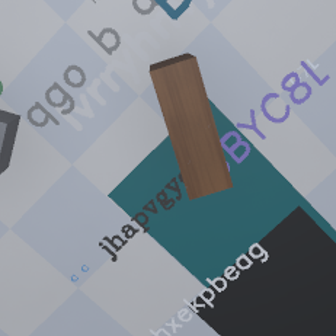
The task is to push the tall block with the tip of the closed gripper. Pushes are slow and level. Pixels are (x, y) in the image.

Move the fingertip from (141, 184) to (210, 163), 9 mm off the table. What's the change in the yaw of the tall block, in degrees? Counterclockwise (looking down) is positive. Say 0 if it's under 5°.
29

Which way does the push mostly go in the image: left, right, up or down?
right
